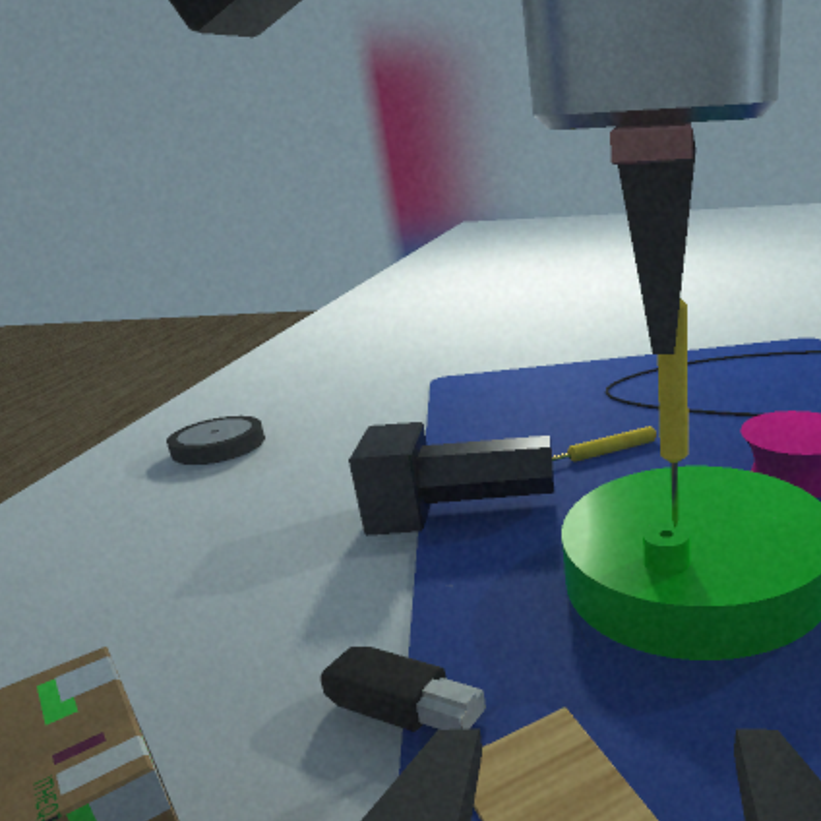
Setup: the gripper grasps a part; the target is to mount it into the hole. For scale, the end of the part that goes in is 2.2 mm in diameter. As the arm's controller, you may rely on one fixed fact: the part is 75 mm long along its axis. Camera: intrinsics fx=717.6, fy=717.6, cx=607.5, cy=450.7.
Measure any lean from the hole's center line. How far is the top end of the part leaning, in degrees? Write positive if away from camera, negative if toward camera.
-4°
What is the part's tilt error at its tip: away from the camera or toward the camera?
The tip is off by 4° away from the camera.
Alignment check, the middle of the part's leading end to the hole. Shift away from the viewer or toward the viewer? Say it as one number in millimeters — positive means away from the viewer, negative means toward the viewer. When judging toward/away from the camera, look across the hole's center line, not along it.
1.3
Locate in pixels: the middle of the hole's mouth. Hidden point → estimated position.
(666, 533)
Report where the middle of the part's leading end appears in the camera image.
(675, 527)
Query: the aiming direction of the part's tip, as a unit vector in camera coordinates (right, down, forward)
[0.06, 0.89, 0.46]
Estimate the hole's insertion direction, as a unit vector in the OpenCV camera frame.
[0.05, 0.91, 0.41]
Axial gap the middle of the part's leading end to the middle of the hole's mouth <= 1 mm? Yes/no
no
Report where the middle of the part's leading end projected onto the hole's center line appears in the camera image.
(666, 525)
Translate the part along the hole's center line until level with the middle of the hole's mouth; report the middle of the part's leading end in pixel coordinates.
(675, 536)
